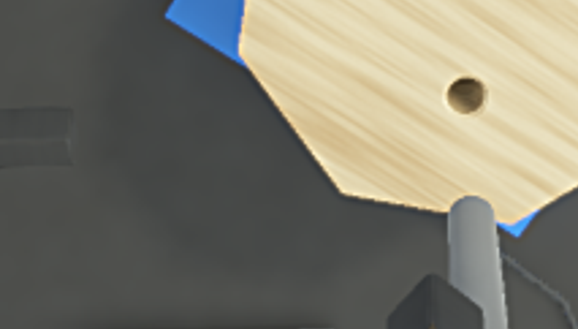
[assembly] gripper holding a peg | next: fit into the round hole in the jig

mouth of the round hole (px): [465, 97]
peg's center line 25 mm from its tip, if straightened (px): [476, 291]

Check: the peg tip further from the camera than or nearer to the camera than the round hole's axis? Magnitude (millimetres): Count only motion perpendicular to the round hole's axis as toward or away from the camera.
further, 0.5 mm
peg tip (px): [471, 217]
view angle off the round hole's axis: 18°
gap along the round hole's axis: 57.2 mm
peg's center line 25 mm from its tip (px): [476, 291]
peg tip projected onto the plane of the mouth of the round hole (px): [462, 99]
